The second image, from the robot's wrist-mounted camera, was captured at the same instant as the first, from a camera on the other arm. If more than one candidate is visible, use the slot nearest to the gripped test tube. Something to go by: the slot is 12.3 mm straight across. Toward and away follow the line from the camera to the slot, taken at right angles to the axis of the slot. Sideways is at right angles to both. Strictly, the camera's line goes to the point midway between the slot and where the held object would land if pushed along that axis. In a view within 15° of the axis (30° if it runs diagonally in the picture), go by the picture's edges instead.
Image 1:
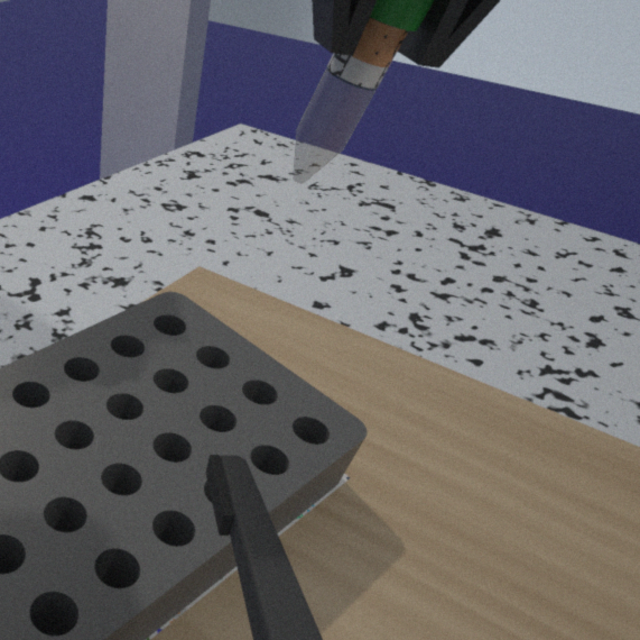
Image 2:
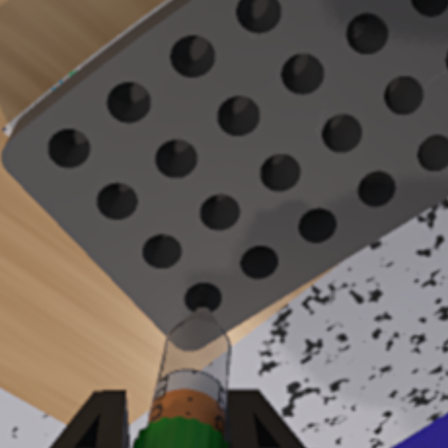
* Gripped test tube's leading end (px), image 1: [298, 180]
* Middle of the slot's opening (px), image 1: [218, 418]
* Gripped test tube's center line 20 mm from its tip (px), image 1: [341, 96]
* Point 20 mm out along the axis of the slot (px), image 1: [234, 372]
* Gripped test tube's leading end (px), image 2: [203, 314]
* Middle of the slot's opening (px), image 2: [176, 159]
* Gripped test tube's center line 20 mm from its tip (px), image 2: [192, 382]
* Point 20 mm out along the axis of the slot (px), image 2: [180, 185]
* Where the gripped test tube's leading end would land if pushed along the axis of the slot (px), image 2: [179, 159]
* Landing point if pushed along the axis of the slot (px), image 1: [215, 418]
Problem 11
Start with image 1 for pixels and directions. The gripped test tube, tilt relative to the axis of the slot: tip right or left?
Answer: Left
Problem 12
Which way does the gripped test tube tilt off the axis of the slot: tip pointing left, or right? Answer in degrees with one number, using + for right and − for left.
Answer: -8
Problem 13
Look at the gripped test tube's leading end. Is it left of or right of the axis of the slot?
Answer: Left
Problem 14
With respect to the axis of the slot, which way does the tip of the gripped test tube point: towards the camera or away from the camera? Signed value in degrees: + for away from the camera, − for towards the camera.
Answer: -5
